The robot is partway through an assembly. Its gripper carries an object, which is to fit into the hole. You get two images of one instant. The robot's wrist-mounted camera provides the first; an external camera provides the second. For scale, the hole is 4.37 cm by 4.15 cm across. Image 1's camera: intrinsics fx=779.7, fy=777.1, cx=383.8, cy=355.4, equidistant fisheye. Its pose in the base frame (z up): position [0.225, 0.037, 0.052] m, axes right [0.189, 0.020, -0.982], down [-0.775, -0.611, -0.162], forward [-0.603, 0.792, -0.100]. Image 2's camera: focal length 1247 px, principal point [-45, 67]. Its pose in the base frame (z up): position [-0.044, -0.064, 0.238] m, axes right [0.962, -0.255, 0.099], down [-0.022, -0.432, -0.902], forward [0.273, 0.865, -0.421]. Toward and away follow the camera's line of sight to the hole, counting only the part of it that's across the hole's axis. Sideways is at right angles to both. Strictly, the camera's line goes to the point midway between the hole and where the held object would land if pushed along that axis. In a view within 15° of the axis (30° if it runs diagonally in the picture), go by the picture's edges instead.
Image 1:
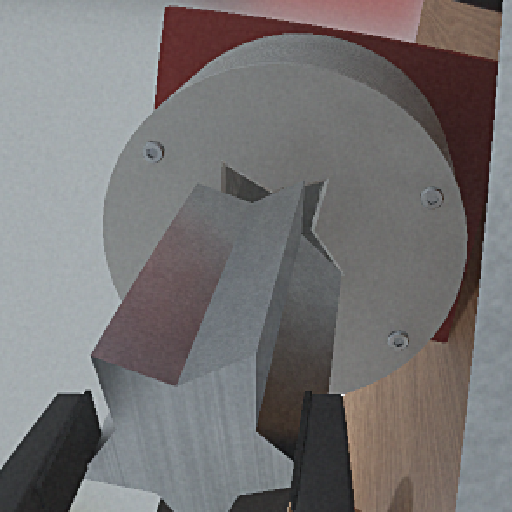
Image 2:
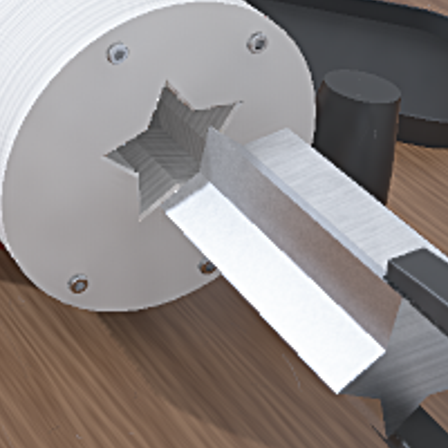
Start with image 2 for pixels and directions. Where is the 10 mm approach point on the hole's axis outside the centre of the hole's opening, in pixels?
[192, 167]
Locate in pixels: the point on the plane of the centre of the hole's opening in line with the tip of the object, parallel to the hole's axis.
[191, 148]
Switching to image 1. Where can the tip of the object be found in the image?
[256, 249]
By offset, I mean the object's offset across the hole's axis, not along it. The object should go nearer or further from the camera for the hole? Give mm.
Further, 5.4 mm.
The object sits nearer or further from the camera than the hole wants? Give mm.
Nearer, 5.4 mm.
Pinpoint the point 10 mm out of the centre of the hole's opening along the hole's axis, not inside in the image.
[260, 251]
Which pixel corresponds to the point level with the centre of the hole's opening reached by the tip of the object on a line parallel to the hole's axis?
[267, 218]
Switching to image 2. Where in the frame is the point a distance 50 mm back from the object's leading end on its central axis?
[339, 286]
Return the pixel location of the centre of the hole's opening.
[175, 150]
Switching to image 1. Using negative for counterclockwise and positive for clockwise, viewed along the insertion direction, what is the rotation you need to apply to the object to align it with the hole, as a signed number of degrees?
+11°
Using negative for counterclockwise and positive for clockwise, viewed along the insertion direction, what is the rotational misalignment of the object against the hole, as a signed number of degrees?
-11°
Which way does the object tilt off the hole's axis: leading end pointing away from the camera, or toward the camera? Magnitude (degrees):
0°
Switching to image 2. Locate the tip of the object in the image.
[229, 183]
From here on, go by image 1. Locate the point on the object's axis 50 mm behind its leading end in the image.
[219, 353]
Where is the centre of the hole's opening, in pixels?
[265, 236]
